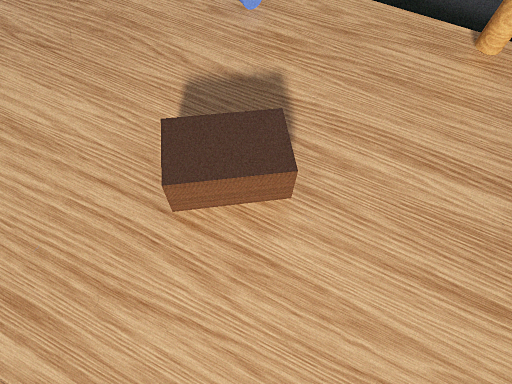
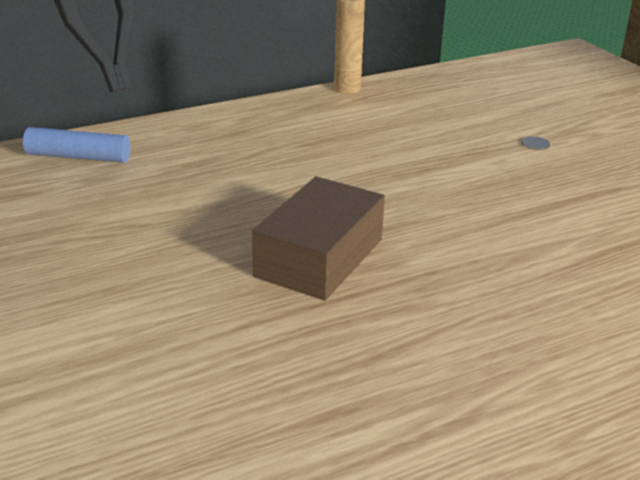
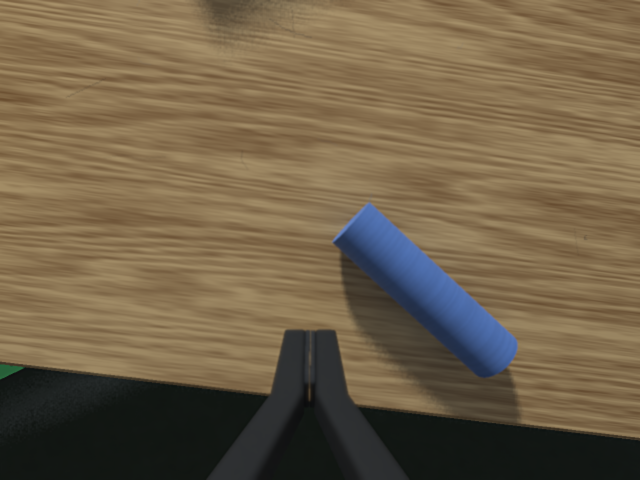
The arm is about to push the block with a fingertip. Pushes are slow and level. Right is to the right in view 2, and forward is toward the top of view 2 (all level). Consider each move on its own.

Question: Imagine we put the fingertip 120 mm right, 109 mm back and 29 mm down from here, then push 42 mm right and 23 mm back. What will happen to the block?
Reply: It slides, and turns clockwise by about 20° (seen from above).

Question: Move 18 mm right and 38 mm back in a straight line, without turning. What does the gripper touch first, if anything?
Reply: Nothing

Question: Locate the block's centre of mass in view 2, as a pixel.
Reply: (320, 235)

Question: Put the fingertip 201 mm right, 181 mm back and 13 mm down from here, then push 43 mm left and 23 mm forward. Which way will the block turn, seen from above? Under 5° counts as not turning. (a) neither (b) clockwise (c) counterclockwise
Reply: c

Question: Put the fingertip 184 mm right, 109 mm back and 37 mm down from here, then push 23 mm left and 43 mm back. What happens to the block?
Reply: It slides along with almost no turn.

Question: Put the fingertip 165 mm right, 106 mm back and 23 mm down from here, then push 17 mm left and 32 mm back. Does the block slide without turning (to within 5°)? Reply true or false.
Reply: false

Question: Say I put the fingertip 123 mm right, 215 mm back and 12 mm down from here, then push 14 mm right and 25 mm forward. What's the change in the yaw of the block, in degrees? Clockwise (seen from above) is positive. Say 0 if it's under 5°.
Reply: 0

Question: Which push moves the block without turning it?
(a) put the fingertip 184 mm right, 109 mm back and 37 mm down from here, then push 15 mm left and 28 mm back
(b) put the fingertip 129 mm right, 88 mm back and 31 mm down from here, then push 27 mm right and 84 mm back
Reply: (a)
